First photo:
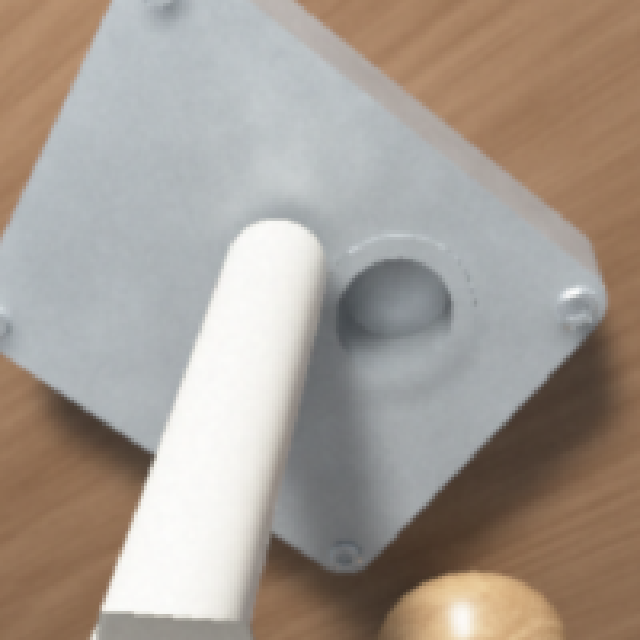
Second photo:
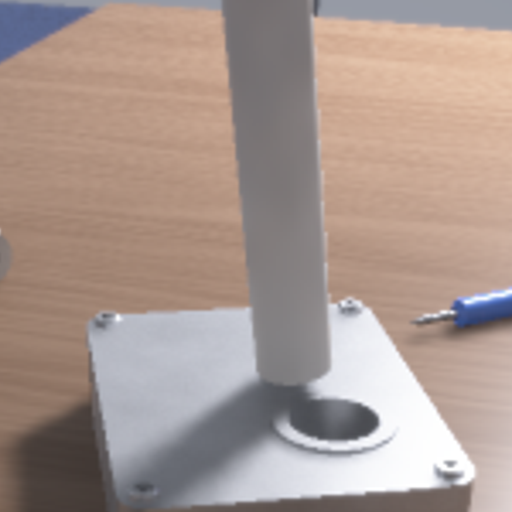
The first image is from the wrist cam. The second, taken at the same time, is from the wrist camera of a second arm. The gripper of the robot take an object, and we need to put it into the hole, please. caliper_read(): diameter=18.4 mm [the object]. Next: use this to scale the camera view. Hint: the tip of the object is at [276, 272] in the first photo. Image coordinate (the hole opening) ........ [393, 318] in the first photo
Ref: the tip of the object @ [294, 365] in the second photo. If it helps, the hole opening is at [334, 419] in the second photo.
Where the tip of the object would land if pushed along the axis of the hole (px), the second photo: [293, 376]
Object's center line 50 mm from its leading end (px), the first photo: [230, 432]
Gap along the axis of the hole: 3.1 mm
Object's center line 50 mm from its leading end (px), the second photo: [279, 166]
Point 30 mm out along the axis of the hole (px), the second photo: [341, 296]
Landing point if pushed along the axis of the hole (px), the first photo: [278, 266]
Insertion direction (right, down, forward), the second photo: [-0.03, 0.86, 0.51]
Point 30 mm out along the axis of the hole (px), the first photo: [385, 388]
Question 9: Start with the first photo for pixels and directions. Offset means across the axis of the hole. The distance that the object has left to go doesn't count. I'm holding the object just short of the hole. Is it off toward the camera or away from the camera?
It's off toward the camera.
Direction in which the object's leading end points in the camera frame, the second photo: [0.07, 0.81, 0.58]
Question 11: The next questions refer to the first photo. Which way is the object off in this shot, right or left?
It's off to the left.
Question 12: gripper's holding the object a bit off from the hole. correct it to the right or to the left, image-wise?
to the right
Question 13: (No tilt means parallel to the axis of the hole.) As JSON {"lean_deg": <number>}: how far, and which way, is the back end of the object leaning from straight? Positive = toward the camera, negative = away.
{"lean_deg": -7}
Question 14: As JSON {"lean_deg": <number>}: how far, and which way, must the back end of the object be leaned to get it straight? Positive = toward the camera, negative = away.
{"lean_deg": 7}
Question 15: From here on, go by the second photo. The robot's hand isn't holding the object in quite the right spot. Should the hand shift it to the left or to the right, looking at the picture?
It should shift it to the right.
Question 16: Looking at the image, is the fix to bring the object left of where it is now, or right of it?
The fix is to bring it right.
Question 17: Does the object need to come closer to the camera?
Yes.
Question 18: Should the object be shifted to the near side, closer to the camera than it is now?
Yes
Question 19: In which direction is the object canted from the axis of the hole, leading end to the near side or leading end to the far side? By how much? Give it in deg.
Far side, 5 deg
